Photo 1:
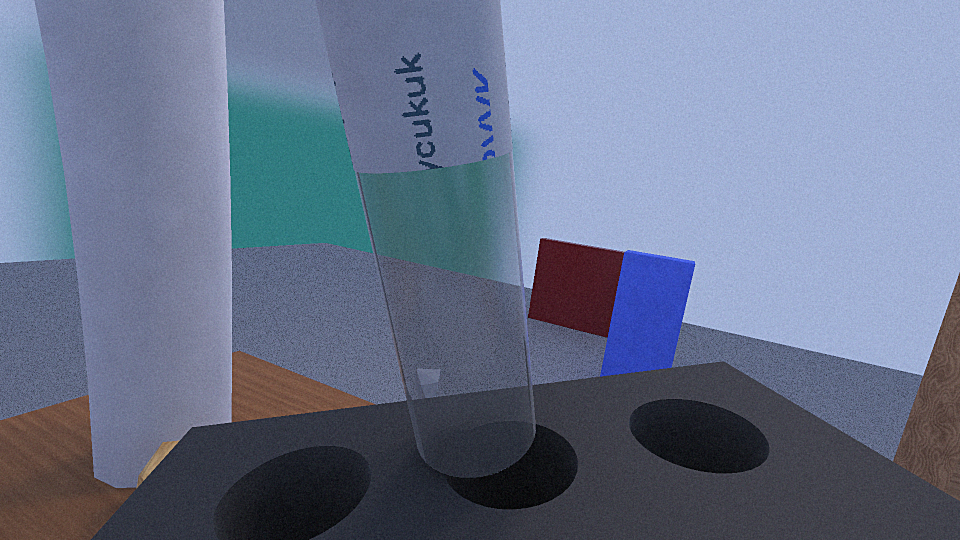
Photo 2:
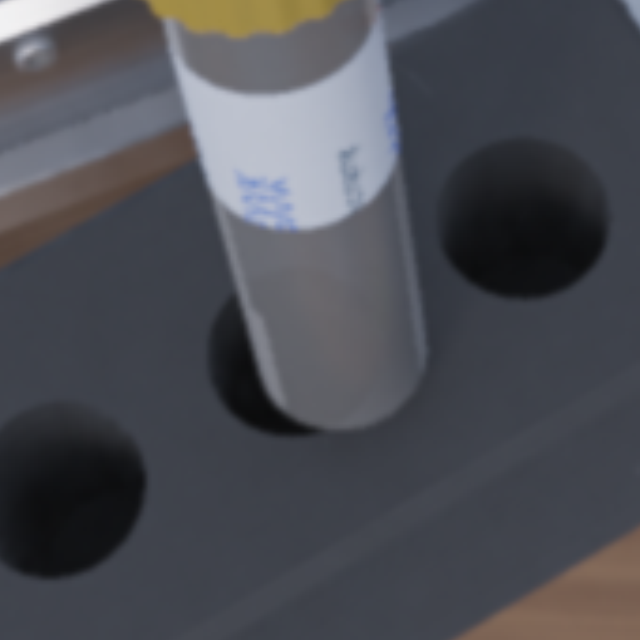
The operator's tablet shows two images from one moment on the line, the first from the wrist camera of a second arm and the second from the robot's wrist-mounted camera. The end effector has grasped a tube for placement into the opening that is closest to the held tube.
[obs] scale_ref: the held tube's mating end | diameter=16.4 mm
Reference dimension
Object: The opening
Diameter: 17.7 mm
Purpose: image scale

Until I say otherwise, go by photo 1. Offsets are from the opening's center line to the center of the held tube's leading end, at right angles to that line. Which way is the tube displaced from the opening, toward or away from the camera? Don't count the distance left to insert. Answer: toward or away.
away

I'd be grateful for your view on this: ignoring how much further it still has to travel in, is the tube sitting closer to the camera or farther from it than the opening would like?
farther

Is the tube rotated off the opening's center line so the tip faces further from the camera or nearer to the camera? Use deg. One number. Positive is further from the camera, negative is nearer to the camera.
9

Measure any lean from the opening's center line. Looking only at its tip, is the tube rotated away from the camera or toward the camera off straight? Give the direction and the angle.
Away from the camera, 9°

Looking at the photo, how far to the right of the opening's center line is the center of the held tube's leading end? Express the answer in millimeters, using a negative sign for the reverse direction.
-4.2

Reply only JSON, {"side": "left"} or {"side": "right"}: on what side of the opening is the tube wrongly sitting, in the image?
{"side": "left"}

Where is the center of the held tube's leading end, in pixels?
[476, 434]

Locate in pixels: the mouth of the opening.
[509, 458]

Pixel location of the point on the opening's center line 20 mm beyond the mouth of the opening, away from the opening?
[503, 314]

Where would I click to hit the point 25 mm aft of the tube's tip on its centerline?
[451, 266]

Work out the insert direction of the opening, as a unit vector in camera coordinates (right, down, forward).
[0.05, 0.97, 0.23]

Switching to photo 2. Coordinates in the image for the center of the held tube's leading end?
[344, 358]

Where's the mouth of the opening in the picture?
[294, 350]

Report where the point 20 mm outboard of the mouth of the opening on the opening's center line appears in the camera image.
[266, 280]

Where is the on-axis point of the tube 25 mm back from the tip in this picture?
[315, 222]

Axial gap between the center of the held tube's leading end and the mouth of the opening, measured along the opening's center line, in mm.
1.7 mm

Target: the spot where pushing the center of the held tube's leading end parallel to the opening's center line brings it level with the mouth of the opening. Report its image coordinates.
[345, 363]

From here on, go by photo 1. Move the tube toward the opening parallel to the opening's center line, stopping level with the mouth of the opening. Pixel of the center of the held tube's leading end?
[477, 444]
